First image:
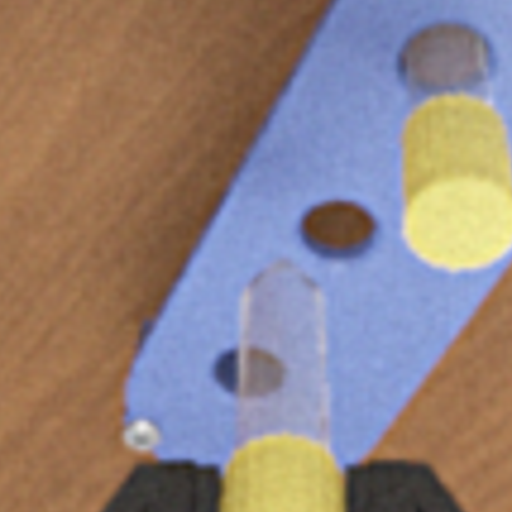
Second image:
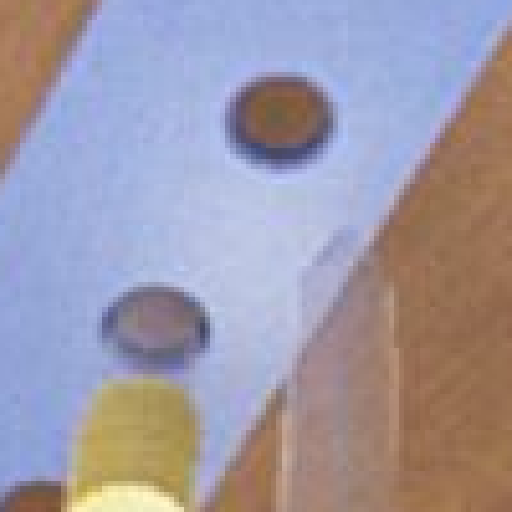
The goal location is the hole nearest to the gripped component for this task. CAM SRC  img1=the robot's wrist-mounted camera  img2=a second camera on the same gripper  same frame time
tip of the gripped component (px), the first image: (282, 265)
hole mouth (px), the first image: (338, 235)
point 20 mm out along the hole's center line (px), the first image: (337, 346)
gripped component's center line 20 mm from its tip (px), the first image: (282, 369)
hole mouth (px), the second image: (281, 123)
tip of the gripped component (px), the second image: (346, 238)
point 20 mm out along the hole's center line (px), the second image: (277, 235)
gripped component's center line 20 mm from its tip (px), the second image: (341, 401)
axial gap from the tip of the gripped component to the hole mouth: 12.3 mm
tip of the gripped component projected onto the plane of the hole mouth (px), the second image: (343, 170)
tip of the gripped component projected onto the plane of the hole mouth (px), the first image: (286, 200)

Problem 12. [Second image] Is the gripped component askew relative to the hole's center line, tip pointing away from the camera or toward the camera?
toward

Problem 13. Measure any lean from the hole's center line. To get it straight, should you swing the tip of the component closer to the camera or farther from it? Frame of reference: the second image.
farther

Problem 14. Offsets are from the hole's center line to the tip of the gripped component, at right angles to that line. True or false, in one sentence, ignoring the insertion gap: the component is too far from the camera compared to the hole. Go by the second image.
True, it is too far from the camera.

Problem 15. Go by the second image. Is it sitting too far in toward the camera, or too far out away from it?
Too far out away from it

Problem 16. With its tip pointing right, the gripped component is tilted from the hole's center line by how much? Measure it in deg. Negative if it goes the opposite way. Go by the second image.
3

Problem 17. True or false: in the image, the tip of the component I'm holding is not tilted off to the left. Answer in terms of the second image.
True

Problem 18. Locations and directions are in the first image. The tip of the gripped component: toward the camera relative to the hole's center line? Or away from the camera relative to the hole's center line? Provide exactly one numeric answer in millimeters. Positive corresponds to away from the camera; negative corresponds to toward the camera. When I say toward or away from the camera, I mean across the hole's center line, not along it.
-5.0

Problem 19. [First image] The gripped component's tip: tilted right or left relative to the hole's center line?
left

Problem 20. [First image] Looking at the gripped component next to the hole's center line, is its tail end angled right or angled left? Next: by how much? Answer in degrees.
right, 2°
